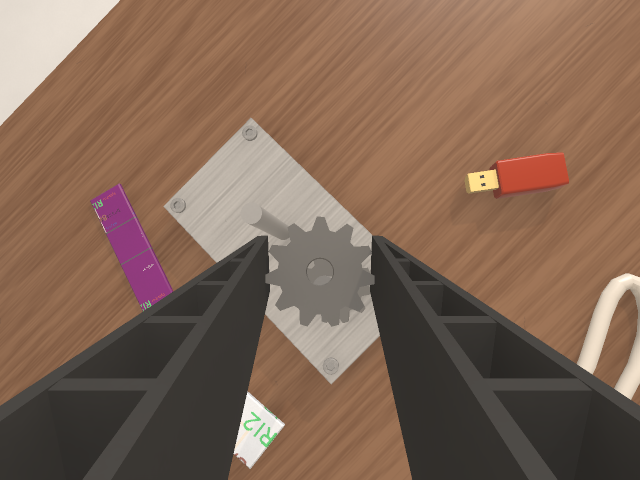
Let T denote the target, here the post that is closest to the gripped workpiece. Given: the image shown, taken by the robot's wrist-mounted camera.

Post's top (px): (324, 287)
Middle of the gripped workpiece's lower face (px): (320, 271)
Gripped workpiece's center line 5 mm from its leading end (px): (320, 271)
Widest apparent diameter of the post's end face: 23 px
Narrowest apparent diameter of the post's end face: 22 px
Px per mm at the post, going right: 3.3
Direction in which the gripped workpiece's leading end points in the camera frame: [0.00, 0.08, 1.00]
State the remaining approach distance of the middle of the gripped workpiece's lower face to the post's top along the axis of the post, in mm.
Hard to tell from nearly end-on: about 0 to 12 mm. A look from the side would settle it.
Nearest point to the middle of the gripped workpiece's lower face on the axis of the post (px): (322, 287)
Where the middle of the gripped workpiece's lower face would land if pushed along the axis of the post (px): (321, 272)
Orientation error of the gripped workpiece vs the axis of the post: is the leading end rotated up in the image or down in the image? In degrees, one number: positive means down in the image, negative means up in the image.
-1.1
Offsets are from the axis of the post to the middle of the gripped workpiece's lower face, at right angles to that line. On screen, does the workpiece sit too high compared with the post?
Yes
